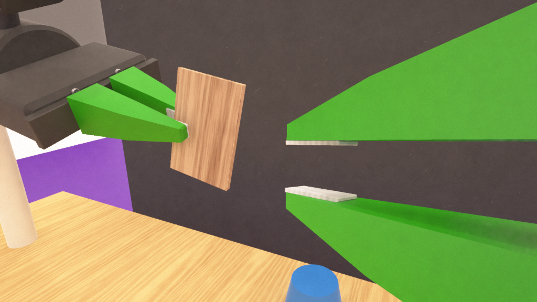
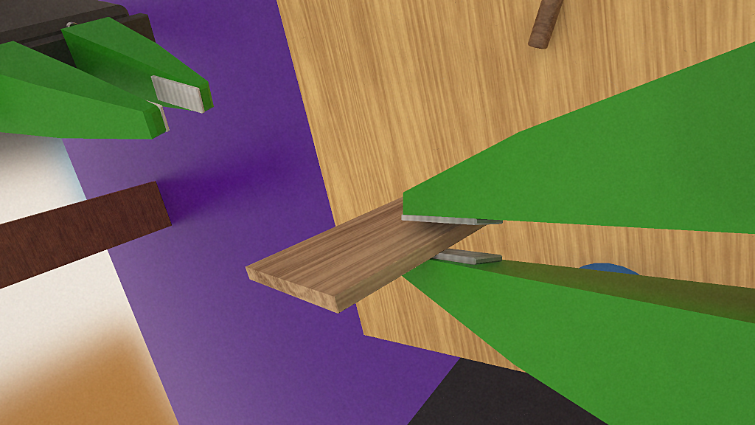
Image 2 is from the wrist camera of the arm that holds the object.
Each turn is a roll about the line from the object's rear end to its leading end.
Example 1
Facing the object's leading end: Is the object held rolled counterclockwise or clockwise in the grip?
Clockwise
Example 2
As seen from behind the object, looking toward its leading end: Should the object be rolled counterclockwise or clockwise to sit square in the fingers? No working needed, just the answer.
Clockwise
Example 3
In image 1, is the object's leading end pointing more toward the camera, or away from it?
Toward
